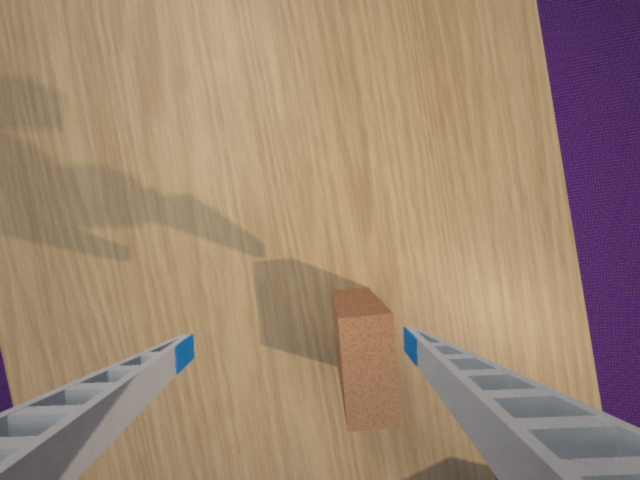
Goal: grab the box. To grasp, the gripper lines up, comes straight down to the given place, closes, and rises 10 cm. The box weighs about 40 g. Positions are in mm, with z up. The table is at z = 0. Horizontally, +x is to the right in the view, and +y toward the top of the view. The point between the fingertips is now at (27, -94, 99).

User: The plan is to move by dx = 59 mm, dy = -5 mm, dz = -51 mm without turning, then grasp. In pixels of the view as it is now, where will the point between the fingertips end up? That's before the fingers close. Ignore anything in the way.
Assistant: (390, 316)

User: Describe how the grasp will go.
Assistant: It's held firmly, and lifts cleanly.

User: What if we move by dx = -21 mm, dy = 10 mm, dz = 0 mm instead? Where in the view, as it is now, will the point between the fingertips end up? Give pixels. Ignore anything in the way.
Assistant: (255, 321)

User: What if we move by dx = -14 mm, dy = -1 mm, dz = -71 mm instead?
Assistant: (288, 303)

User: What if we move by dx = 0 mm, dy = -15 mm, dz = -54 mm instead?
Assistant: (305, 330)

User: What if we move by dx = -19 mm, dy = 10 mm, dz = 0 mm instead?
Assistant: (258, 321)
